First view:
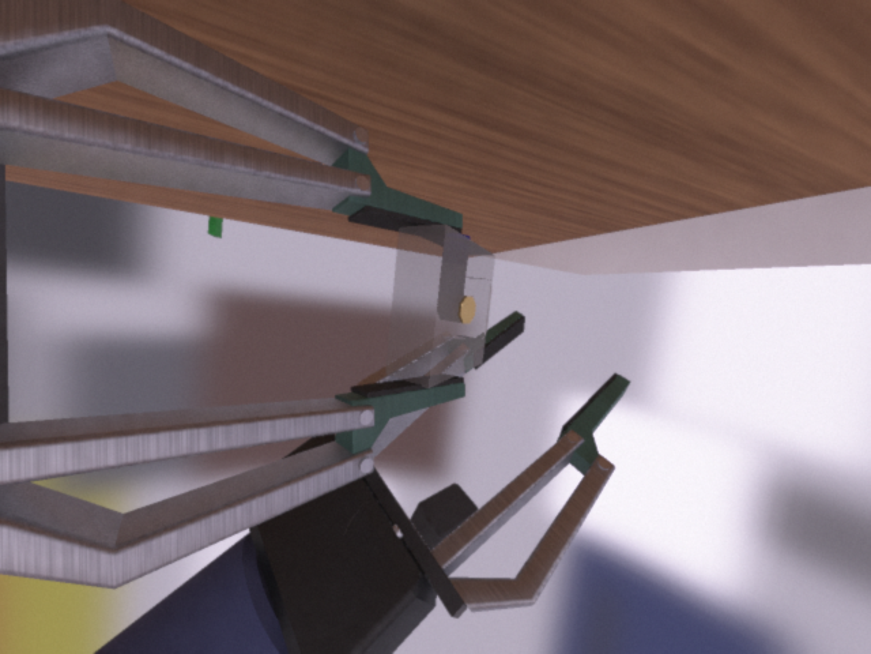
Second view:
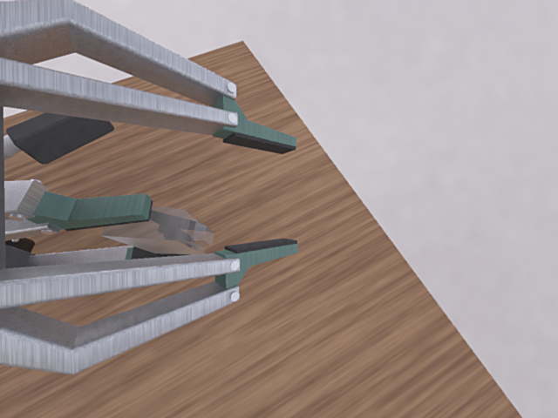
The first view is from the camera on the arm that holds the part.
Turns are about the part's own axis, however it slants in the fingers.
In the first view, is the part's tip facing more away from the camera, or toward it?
Away

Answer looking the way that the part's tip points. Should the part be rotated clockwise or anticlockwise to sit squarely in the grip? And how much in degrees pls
Anticlockwise, 9°
